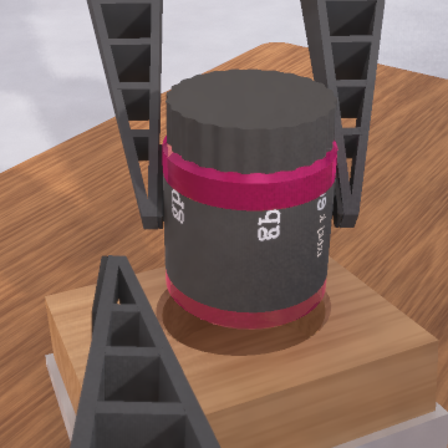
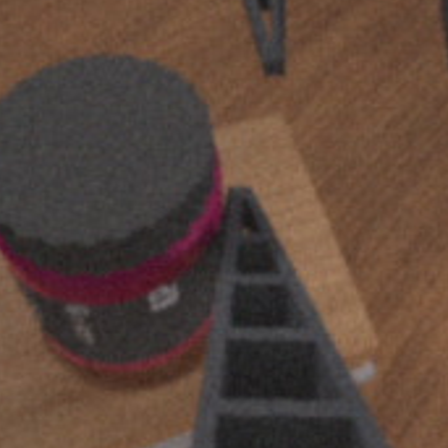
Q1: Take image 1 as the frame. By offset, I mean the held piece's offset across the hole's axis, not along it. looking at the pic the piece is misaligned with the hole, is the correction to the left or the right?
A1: to the left
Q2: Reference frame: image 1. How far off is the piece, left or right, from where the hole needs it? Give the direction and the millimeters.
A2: 1.1 mm right
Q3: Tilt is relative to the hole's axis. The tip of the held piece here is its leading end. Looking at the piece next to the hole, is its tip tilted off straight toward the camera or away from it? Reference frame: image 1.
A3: Its tip is tilted off away from the camera.
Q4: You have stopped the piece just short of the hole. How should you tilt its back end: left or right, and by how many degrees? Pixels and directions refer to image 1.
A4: Left, 4°
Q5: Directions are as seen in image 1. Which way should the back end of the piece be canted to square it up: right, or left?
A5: It should be canted left.
